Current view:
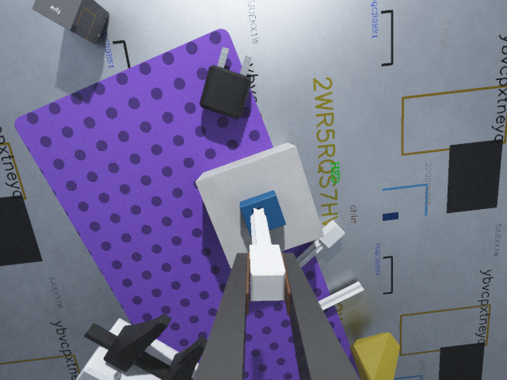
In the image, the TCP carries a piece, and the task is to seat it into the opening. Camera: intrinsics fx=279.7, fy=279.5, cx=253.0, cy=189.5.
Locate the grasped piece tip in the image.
(258, 213)
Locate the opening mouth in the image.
(258, 214)
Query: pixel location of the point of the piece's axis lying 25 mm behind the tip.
(260, 229)
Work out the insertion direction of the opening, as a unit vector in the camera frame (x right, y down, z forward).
[-0.03, -0.22, 0.97]
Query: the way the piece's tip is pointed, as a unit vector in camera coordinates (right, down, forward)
[-0.03, -0.30, 0.95]
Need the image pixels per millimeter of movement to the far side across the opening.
1.1
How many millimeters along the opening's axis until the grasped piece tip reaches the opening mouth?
Hard to tell from this far: about 24 to 48 mm. A closer look would help.
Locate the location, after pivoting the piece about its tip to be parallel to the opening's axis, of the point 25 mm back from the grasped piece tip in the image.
(260, 226)
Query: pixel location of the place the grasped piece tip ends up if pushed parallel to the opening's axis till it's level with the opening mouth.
(255, 199)
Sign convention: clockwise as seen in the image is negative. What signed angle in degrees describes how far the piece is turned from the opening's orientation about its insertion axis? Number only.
-19
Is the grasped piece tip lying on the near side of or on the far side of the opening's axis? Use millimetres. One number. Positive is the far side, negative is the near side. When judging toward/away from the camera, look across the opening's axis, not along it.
-13.2
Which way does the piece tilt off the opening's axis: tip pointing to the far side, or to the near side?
near side
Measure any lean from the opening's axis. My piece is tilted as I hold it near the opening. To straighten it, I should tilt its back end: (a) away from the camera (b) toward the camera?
b
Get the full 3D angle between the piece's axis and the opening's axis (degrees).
5
